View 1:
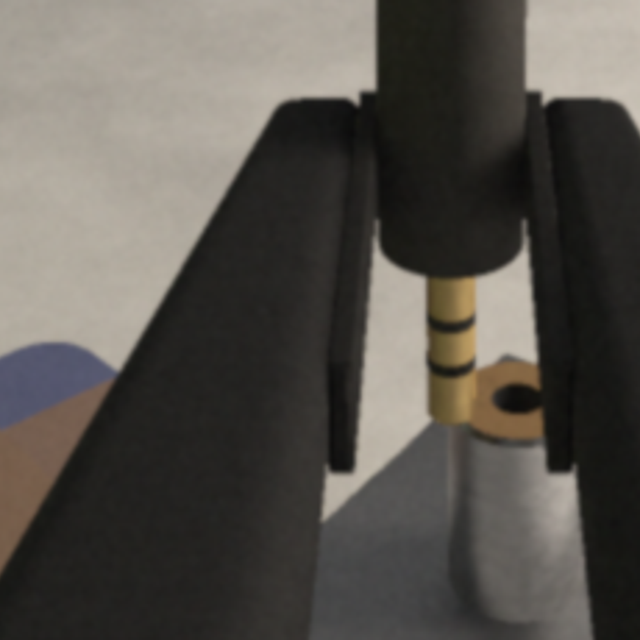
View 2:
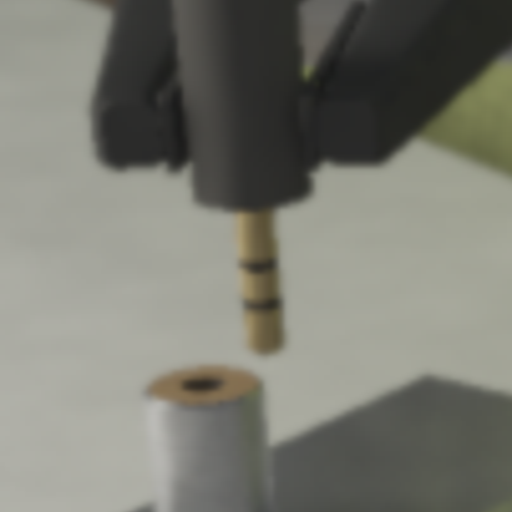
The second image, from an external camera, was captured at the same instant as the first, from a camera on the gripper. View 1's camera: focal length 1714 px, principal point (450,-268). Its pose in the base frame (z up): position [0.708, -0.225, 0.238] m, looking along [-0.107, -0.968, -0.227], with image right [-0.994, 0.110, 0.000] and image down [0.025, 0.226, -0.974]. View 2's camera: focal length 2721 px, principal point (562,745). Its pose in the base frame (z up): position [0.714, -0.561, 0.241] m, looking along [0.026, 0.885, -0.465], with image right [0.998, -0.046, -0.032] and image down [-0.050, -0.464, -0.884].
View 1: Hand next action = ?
Move the held plug 5 mm right and 4 mm away from the camera. Then guide it straight in.
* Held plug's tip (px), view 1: (450,415)
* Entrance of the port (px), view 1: (517,399)
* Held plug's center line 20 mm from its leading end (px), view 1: (450,162)
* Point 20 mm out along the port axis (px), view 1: (520,153)
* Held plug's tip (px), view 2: (266,351)
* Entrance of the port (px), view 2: (203,384)
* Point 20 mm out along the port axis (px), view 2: (180,156)
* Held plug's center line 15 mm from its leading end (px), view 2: (252,183)
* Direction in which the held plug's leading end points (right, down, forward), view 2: [0.03, 0.88, 0.47]
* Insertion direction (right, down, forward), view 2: [0.03, 0.88, 0.47]
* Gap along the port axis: 1 mm
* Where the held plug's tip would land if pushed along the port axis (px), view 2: (268,367)
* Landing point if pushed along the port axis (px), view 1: (450,434)
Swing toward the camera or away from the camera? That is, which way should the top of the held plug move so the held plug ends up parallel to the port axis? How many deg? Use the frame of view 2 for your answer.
0°
